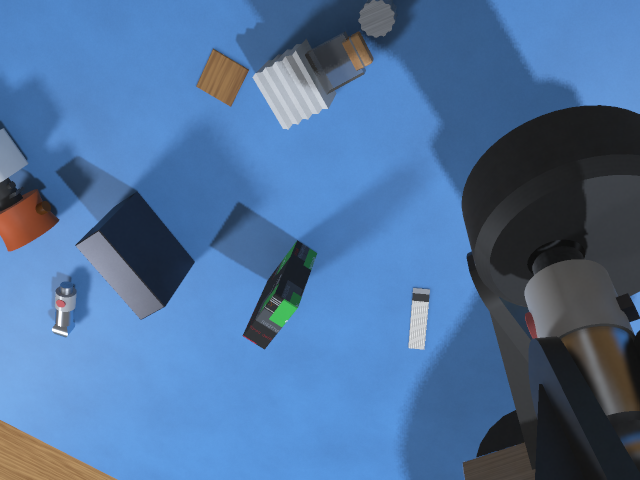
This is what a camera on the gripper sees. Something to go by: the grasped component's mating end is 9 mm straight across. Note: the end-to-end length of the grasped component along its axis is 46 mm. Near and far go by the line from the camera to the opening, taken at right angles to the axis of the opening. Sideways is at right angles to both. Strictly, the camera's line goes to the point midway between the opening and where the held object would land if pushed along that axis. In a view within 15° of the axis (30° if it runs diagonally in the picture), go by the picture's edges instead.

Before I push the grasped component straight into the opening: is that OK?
Yes. It's lined up and straight, so slide it straight in.
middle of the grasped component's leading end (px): (557, 262)
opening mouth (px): (556, 259)
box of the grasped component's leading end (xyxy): [533, 246, 581, 278]
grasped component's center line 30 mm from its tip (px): (612, 412)
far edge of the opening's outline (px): (562, 276)
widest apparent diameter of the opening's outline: 59 px
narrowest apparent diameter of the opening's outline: 36 px
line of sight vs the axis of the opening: 51°
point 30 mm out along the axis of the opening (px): (610, 407)
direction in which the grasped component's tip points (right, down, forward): [-0.02, -0.71, 0.70]
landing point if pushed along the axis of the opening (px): (556, 259)
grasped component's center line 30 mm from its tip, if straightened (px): (612, 412)
